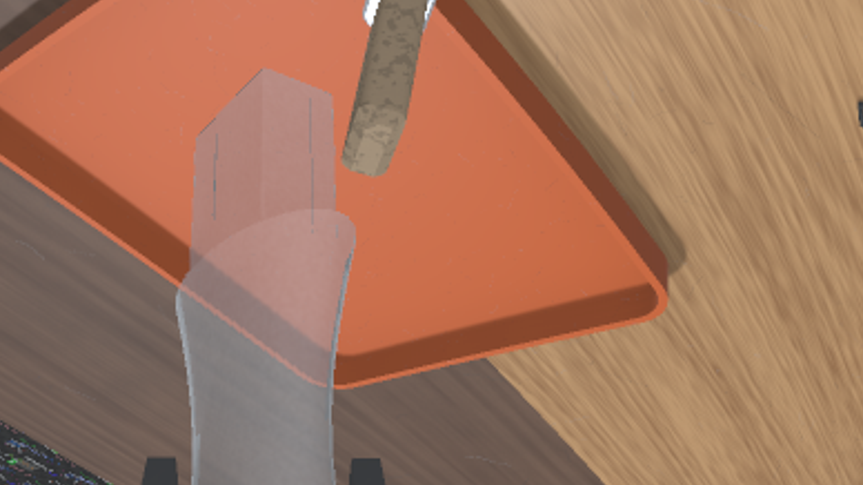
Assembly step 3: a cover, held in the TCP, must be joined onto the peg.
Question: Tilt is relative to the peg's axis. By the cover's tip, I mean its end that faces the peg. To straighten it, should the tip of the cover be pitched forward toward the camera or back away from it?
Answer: The tip should be pitched back away from the camera.
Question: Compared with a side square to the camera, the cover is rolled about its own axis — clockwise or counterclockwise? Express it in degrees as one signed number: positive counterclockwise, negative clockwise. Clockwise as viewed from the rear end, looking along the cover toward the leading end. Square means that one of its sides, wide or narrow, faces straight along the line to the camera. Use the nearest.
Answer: -31
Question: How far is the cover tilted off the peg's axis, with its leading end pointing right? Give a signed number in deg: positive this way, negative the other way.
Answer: -12
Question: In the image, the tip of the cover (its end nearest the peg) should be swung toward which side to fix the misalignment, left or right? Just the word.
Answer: right
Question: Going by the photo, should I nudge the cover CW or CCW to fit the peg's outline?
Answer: Nudge it 23° CCW.
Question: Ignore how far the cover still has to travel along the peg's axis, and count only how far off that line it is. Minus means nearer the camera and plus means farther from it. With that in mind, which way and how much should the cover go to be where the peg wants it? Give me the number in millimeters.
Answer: +3.6 mm
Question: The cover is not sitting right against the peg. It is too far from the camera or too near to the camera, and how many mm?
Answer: Too near to the camera, by 3.6 mm.
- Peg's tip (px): (370, 150)
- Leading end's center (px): (262, 116)
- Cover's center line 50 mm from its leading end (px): (258, 463)
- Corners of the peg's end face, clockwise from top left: (368, 121), (392, 128), (373, 177), (350, 170)
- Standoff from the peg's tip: 1.7 mm
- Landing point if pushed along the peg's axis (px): (264, 107)
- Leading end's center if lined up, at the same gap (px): (369, 159)
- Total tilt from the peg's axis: 12°
